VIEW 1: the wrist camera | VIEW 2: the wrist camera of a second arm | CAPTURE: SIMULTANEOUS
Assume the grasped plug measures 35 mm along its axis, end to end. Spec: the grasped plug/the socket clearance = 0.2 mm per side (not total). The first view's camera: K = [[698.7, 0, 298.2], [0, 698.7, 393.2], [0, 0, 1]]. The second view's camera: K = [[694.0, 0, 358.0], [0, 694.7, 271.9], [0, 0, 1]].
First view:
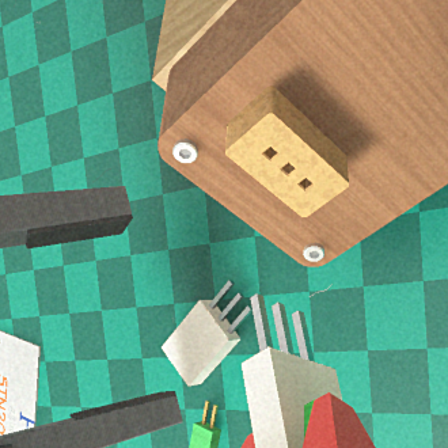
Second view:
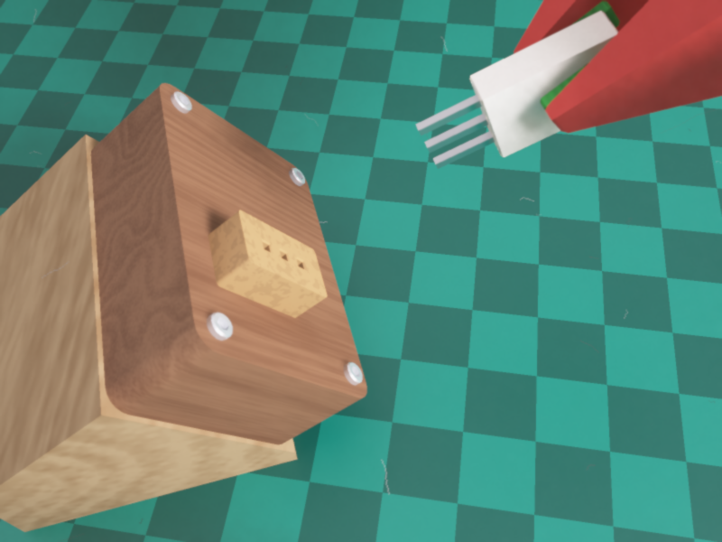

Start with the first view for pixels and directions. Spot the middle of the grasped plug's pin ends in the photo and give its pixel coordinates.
(278, 305)
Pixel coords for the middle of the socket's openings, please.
(288, 169)
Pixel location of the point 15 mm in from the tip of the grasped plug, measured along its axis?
(294, 385)
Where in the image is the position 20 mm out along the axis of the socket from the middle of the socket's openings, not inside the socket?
(289, 240)
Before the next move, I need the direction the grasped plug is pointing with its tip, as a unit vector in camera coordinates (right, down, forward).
[-0.18, -0.91, 0.38]
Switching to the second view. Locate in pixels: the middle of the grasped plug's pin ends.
(427, 147)
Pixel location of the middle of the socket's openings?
(284, 255)
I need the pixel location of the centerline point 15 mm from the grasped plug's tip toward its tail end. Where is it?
(506, 109)
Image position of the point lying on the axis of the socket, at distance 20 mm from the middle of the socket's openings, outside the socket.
(361, 200)
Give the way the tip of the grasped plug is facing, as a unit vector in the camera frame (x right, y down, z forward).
[-0.89, 0.41, 0.20]
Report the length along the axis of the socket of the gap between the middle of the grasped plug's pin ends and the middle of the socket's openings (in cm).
3.66 cm
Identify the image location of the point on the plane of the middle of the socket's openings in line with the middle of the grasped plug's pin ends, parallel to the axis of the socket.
(278, 255)
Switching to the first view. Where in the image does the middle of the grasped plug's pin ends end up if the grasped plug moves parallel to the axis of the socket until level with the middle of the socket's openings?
(277, 165)
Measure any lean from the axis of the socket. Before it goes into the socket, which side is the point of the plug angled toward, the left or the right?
It's angled toward the left.
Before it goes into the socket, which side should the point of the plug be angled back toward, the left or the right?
It should be angled back toward the right.
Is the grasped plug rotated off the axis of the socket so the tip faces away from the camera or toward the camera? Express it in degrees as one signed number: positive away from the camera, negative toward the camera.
-11
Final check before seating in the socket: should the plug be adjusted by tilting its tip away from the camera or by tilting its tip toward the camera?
It should be adjusted by tilting its tip 11° away from the camera.
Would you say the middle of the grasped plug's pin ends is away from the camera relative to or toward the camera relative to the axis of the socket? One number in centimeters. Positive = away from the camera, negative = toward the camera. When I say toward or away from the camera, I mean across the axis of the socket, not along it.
-0.09
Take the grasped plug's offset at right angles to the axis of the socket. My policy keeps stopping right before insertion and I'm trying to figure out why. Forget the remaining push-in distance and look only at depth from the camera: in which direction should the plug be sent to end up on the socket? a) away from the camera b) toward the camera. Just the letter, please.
a
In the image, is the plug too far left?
Yes
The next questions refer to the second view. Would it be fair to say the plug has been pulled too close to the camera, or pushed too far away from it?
pulled
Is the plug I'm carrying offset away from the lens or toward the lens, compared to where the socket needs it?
It's offset toward the lens.
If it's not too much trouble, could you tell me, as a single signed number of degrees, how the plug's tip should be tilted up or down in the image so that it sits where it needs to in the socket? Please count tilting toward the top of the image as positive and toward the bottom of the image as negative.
-10°
